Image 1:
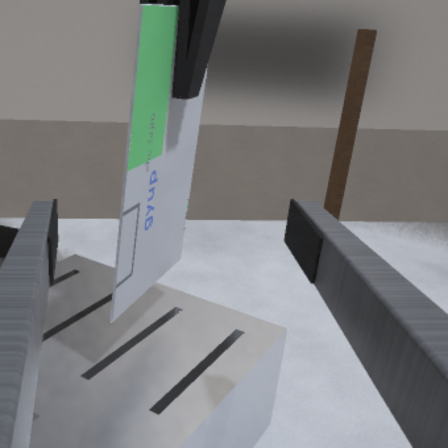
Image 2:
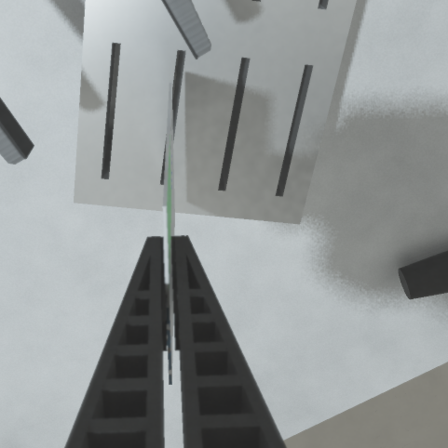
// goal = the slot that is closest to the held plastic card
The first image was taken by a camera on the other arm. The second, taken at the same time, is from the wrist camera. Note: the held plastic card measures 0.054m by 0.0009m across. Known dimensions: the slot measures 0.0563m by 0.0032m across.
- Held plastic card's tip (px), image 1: [149, 287]
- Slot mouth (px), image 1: [137, 339]
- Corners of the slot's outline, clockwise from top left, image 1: [79, 375], [175, 306], [183, 309], [88, 380]
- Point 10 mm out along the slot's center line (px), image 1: [139, 312]
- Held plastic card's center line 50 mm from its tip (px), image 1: [167, 136]
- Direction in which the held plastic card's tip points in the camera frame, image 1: [-0.07, 0.92, 0.37]
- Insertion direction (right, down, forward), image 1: [-0.04, 0.93, 0.36]
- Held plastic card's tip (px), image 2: [172, 152]
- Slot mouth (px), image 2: [172, 121]
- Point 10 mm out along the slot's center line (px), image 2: [172, 131]
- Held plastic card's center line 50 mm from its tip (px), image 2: [170, 224]
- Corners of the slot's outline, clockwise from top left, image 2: [177, 49], [186, 50], [167, 185], [159, 184]
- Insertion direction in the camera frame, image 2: [-0.02, -0.45, 0.89]
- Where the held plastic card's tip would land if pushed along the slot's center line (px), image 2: [171, 134]
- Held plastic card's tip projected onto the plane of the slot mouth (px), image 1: [145, 332]
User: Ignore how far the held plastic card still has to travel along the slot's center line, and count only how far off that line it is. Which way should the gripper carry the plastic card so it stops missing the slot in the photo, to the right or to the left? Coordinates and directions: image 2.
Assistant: It should carry it to the right.
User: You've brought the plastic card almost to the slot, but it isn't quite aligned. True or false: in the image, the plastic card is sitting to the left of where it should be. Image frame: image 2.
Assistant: True
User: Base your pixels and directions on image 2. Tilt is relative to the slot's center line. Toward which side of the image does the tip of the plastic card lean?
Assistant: Right
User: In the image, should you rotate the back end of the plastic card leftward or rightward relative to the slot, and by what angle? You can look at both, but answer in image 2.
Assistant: Rightward, 2°
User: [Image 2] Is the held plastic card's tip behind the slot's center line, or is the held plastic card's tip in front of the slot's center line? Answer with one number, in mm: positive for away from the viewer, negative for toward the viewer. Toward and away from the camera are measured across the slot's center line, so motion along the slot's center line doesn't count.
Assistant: 5.6
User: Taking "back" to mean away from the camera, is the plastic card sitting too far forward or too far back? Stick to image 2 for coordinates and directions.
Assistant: too far back
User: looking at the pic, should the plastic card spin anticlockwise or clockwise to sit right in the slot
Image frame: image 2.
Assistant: clockwise
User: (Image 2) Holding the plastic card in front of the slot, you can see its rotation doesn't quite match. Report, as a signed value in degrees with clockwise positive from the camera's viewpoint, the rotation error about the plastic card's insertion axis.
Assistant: -8 degrees
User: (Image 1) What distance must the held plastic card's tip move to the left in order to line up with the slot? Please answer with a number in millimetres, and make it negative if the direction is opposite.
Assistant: 2.6
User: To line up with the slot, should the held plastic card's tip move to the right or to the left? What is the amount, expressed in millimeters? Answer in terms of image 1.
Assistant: Left, 2.6 mm
